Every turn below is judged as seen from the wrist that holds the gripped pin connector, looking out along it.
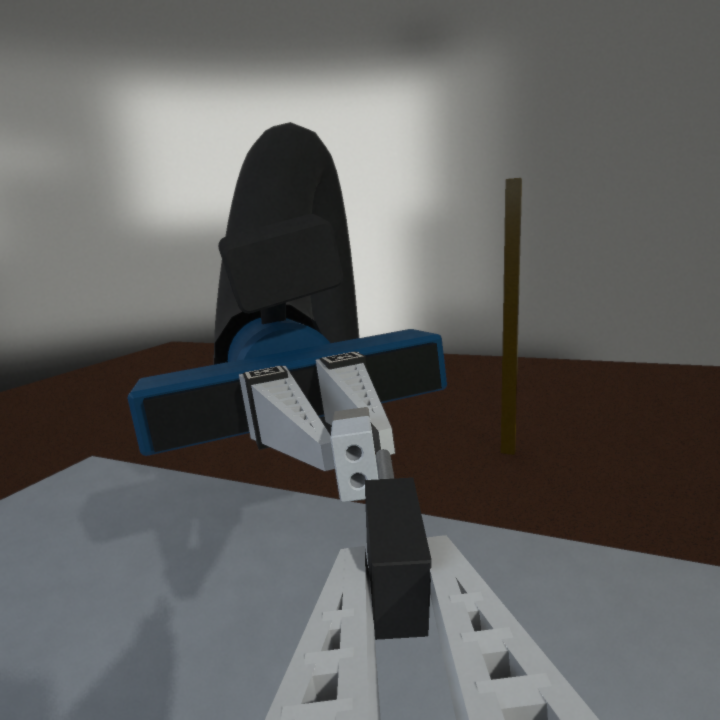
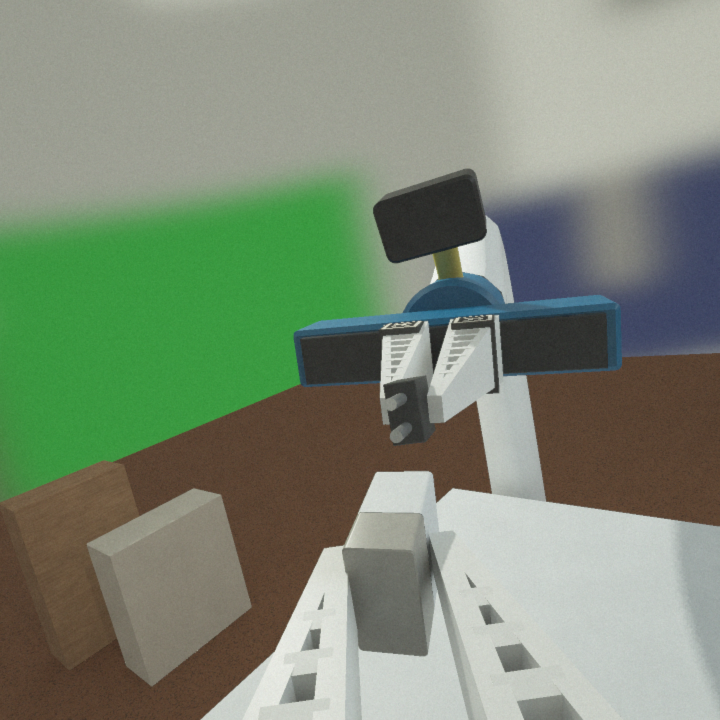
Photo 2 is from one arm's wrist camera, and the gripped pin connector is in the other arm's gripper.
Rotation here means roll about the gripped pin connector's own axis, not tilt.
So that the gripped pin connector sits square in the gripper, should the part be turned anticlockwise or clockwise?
anticlockwise
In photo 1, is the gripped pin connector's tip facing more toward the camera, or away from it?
away
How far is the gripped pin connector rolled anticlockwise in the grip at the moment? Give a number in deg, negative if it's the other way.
-6
